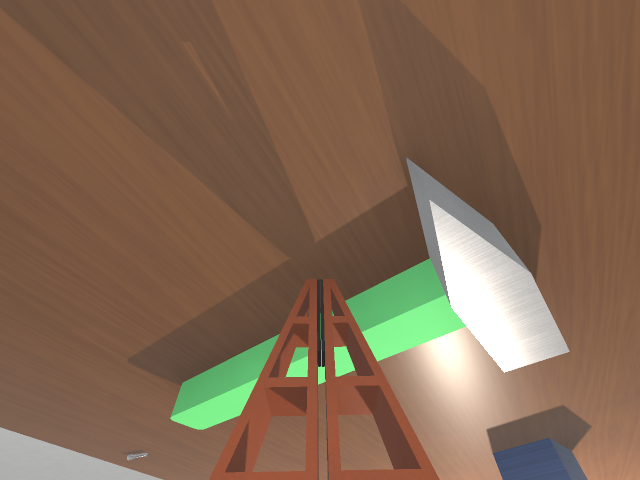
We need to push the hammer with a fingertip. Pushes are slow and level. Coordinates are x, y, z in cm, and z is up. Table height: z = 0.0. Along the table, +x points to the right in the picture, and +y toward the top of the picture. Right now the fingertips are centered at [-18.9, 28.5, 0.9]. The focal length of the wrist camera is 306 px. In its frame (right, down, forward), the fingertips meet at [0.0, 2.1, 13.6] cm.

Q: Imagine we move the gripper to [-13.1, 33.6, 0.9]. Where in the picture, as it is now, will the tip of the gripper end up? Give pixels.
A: [490, 186]

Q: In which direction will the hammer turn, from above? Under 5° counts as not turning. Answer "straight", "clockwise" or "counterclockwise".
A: clockwise
